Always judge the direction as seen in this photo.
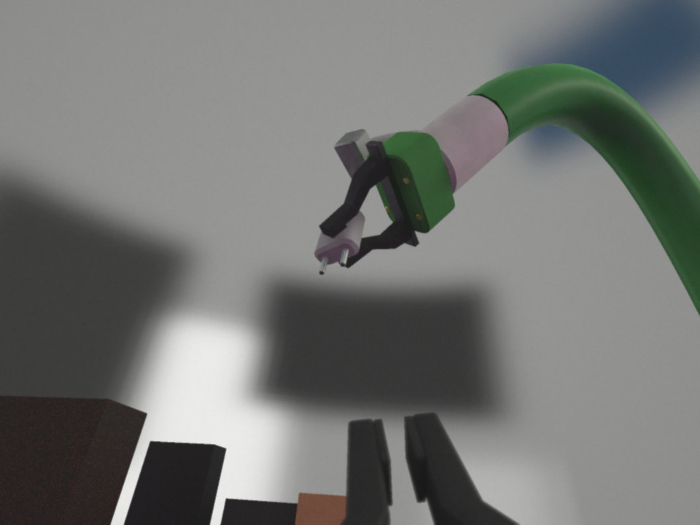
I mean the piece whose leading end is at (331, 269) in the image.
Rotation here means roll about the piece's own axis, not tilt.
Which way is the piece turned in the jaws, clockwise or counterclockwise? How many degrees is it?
12 degrees counterclockwise
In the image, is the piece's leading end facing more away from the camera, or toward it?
Toward
